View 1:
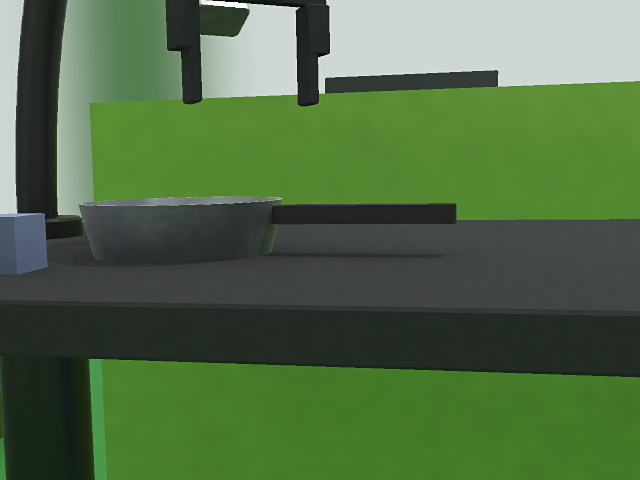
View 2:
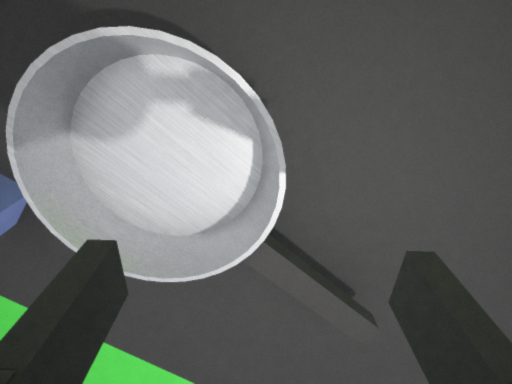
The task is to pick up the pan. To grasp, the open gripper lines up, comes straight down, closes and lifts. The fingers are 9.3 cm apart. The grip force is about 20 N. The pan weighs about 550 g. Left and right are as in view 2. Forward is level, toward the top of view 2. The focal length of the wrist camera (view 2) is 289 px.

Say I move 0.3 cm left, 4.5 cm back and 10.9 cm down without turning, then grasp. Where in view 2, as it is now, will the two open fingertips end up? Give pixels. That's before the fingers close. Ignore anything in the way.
[192, 211] and [316, 216]

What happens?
It swings in the fingers, since they grip too far from its center of mass.

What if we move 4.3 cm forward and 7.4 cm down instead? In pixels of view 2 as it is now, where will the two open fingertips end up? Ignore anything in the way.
[167, 96] and [351, 104]

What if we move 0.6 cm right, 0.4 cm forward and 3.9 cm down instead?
[172, 198] and [374, 206]

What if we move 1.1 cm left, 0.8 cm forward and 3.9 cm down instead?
[131, 192] and [338, 200]

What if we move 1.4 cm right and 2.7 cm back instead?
[175, 318] and [415, 326]

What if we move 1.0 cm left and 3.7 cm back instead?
[118, 336] and [348, 343]

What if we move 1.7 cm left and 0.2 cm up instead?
[69, 269] and [346, 279]

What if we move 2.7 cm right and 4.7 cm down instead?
[219, 198] and [409, 205]
